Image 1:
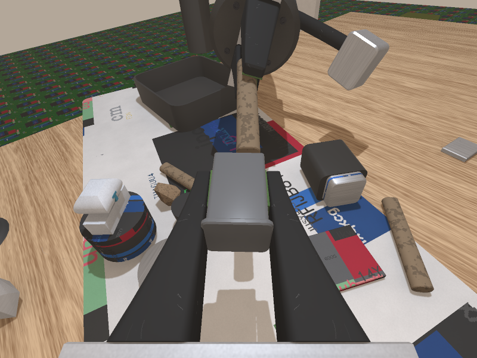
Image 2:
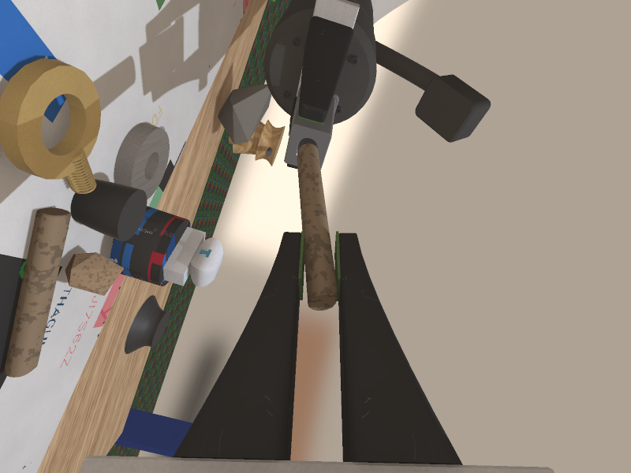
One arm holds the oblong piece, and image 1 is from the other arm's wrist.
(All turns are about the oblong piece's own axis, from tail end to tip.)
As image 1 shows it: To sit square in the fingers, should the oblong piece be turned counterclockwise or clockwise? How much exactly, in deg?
12 degrees clockwise
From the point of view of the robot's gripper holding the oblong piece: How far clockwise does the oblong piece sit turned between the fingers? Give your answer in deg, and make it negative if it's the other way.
+12
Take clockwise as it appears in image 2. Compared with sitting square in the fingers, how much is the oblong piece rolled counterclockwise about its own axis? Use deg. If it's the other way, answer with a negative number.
-12
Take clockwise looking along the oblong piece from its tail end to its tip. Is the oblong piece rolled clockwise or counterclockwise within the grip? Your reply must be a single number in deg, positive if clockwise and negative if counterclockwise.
+12
